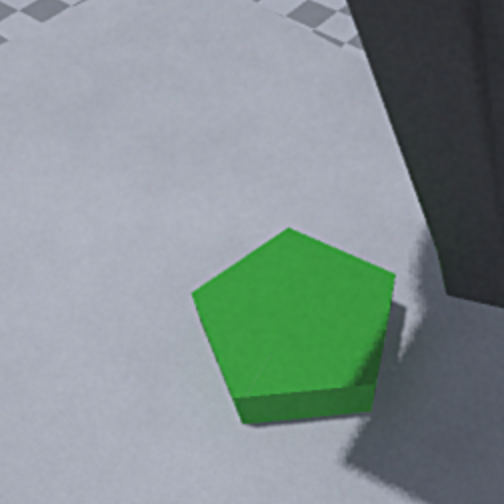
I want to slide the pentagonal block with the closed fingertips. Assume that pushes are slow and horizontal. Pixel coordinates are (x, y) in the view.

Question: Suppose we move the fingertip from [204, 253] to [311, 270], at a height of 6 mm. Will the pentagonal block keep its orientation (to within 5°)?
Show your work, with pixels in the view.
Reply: In the view, it goes mostly right.
The center of mass is at [298, 327].
The push's line passes above the center of mass.
Pushing right, above the center of mass, turns it clockwise.
Answer: No.
